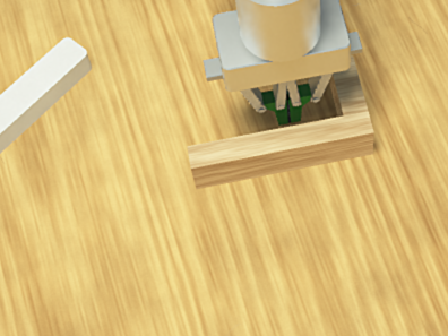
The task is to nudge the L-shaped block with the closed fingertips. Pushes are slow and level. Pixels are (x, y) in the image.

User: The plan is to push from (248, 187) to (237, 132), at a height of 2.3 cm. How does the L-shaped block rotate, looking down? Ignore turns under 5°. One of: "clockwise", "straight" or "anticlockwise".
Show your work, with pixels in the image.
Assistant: In the image, it goes mostly up.
The center of mass is at (300, 135). Projected to the push's height, it's at (299, 131).
The push's line passes left of the center of mass.
Pushing up, left of the center of mass, turns it clockwise.
Answer: clockwise
